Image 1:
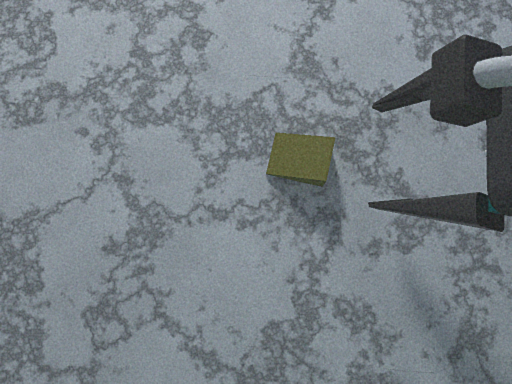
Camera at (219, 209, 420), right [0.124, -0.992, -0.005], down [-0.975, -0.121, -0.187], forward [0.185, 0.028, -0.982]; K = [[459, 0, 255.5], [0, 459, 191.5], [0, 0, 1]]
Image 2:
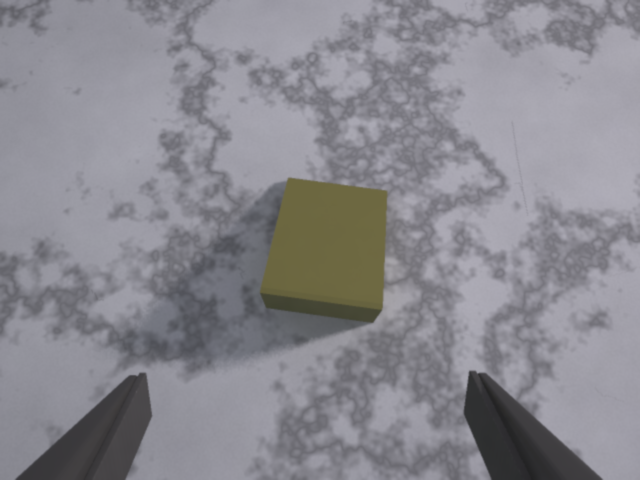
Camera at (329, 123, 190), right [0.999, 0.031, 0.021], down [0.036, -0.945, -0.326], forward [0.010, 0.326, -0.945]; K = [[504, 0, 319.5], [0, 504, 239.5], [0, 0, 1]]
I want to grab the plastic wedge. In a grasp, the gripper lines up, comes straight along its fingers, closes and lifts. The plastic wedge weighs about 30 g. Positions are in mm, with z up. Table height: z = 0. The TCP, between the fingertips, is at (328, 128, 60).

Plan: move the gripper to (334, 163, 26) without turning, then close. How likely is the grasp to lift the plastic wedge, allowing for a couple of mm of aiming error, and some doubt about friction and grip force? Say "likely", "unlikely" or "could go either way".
could go either way
